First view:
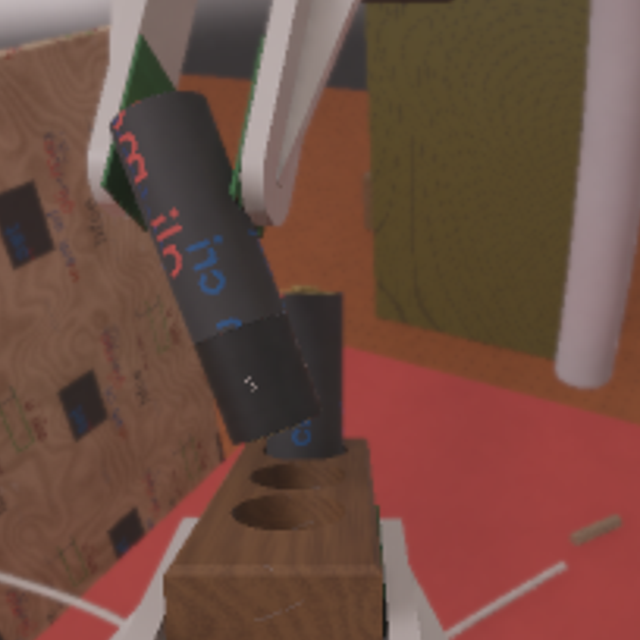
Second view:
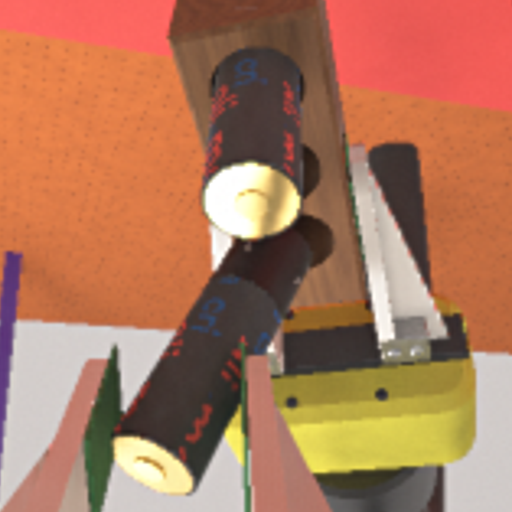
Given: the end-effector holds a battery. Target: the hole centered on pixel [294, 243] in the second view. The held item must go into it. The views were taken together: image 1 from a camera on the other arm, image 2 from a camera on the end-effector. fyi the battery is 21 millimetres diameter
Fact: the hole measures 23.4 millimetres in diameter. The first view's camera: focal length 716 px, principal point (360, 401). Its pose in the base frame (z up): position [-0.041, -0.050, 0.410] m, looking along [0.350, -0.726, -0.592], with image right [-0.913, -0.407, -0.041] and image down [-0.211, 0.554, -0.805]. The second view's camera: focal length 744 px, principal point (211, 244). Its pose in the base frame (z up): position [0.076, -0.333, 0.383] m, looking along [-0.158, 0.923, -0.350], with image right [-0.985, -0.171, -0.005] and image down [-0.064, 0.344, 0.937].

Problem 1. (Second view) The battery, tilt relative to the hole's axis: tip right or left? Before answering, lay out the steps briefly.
Tip at (275, 248)
50 mm back along its center line: (193, 392)
If it were straight, that would be at (273, 406)
The difference has a component of 80.5 px left
At about 4.52 px/mm, that's 80.5 / 4.52 = 17.8 mm
Its tail end leans asin(17.8 / 50) = 21° that way, so its tip points right
Answer: right

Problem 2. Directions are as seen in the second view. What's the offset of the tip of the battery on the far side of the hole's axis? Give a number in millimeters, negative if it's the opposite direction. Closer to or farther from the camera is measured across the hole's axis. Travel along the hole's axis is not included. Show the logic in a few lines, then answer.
The second view: tip at (275, 248), hole at (294, 243)
The first view: tip at (278, 428), hole at (289, 510)
Let g be the gap along the axis, d the offset away from the second view's camera, and s the offset to the right in the second view
s ≈ -5.4 mm
In the second view it looks 1.4 mm out along the axis: 0.68 g + 0.73 d + 0.01 s = 1.4
In the first view it looks 17.7 mm out along the axis: 0.95 g - 0.31 d - 0.08 s = 17.7
Solving: g = 14.4 mm, d = -11.5 mm
Answer: -11.5

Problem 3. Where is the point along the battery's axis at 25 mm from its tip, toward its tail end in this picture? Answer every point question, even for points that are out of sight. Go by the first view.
(236, 319)

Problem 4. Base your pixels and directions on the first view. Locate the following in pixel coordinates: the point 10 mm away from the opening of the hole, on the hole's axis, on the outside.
(288, 463)

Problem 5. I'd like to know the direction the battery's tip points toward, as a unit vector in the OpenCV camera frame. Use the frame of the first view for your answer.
[0.34, 0.93, 0.10]

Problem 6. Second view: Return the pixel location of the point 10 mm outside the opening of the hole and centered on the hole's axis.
(295, 267)

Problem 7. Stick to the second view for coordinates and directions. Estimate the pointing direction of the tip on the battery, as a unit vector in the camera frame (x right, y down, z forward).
[0.42, -0.64, 0.65]

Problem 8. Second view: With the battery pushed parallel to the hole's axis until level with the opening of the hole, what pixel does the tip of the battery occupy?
(275, 213)

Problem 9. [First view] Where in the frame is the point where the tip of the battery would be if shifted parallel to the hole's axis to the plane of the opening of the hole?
(279, 492)
